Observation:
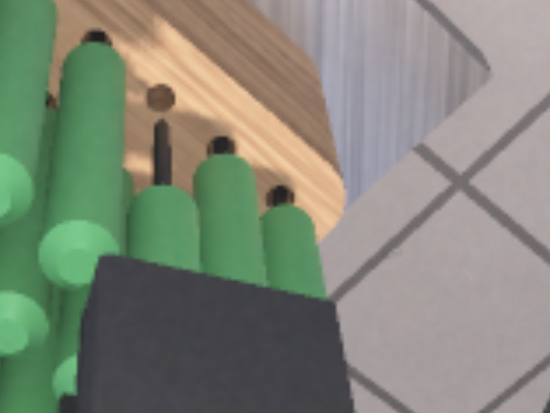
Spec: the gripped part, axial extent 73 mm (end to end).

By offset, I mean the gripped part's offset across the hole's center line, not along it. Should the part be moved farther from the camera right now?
Yes
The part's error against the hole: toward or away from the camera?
Toward
